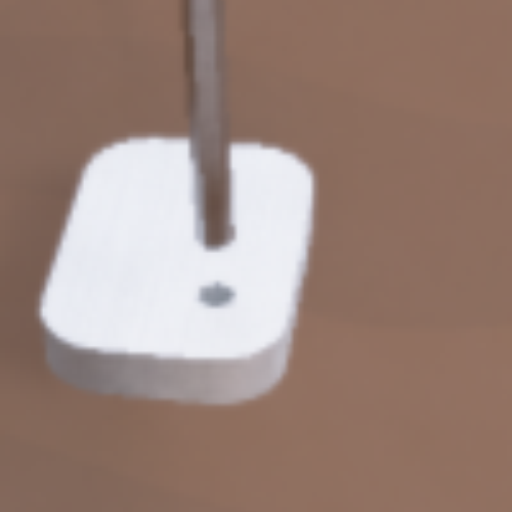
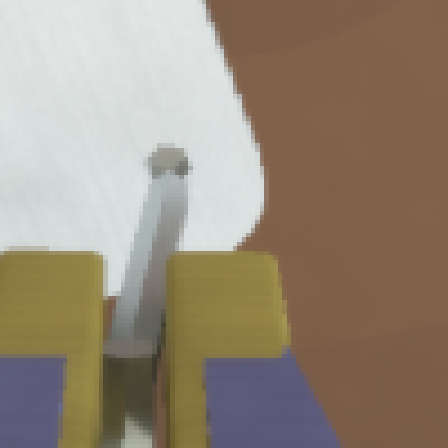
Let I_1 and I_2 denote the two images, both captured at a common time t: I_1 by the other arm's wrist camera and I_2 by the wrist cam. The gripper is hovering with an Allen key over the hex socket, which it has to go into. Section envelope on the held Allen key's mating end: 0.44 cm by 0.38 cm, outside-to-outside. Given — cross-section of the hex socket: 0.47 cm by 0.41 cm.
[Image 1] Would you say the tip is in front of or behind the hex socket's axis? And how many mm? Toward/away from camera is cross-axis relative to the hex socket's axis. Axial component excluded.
0.0 mm

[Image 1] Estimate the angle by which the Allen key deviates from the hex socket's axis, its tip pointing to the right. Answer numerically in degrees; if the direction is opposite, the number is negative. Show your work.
Tip at [215, 241]
20 mm back along its center line: [206, 81]
If it were straight, that would be at [212, 92]
The difference has a component of 5.6 px to the left
At about 9.52 px/mm, that's 5.6 / 9.52 = 0.6 mm
Its tail end leans asin(0.6 / 20) = 2° that way, so its tip points to the right
=> +2

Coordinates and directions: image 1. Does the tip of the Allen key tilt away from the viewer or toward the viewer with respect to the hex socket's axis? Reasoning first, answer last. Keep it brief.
Tip at [215, 241]
20 mm back along its center line: [206, 81]
If it were straight, that would be at [212, 92]
The difference has a component of 11.3 px away from the viewer
At about 5.33 px/mm, that's 11.3 / 5.33 = 2.1 mm
Its tail end leans asin(2.1 / 20) = 6° that way, so its tip points toward the viewer
=> toward

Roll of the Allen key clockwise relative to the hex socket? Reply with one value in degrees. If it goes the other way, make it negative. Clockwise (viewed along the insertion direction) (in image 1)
+21
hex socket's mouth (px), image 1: [216, 295]
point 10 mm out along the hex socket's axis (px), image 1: [214, 225]
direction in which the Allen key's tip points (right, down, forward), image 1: [0.06, 0.83, 0.56]
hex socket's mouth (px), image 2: [168, 165]
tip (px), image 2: [169, 192]
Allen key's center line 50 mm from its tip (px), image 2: [127, 377]
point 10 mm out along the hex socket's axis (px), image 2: [170, 200]
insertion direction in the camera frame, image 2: [0.01, -0.40, 0.92]
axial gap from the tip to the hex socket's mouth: 7.7 mm
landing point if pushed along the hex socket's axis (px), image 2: [168, 165]
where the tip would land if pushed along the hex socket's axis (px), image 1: [216, 295]

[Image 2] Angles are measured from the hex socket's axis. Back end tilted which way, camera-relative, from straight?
Toward the camera.
